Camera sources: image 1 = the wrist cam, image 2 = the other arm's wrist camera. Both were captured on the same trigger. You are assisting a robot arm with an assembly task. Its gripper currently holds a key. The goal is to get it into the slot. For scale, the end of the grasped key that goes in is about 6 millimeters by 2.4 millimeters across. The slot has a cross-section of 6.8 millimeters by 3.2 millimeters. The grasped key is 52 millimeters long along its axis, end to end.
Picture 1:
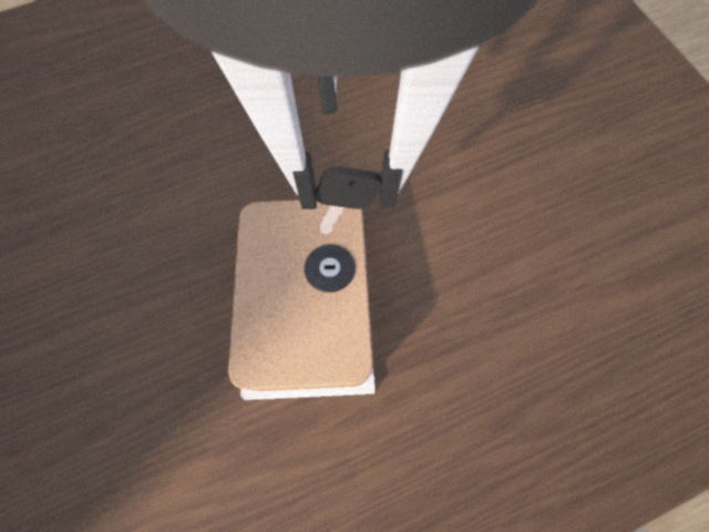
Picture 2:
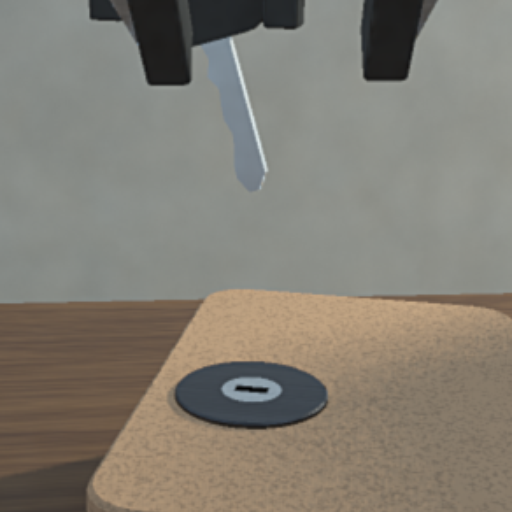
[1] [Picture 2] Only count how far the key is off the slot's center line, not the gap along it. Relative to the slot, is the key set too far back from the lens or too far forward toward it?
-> Too far forward toward the lens, 2.5 mm.
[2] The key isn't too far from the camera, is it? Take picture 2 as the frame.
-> No, it isn't.
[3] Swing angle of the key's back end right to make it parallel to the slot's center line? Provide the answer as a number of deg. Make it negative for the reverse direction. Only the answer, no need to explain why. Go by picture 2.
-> 17
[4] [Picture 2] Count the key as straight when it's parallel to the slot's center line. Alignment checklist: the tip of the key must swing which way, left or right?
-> left
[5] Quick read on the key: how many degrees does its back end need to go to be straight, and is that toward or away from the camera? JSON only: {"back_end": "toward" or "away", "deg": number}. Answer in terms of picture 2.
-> {"back_end": "toward", "deg": 5}
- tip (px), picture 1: (324, 231)
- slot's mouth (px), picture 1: (329, 267)
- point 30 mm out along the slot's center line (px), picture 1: (326, 246)
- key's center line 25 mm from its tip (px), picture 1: (338, 207)
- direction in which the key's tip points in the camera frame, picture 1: [-0.28, 0.33, 0.90]
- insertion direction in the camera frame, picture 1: [0.01, 0.36, 0.93]
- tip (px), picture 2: (255, 189)
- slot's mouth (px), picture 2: (251, 389)
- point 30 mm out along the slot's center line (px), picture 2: (255, 247)
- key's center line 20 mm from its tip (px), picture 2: (227, 86)
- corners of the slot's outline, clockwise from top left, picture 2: (236, 384), (269, 387), (267, 394), (233, 391)
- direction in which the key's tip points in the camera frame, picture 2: [0.26, 0.94, 0.21]
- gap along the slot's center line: 42.0 mm
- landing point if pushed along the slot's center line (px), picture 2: (249, 394)
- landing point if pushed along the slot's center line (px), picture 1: (329, 263)
